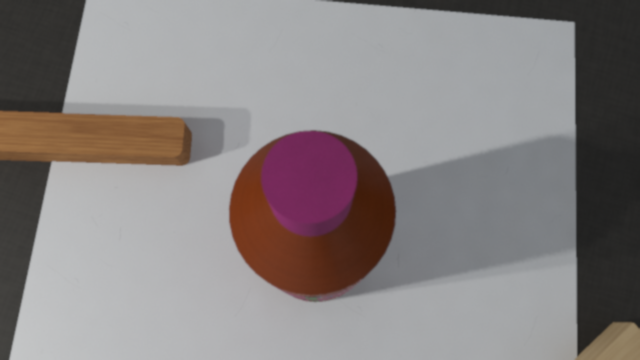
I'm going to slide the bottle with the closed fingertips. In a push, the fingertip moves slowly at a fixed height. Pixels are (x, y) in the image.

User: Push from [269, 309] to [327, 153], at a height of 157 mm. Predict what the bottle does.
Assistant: It starts to tip over.
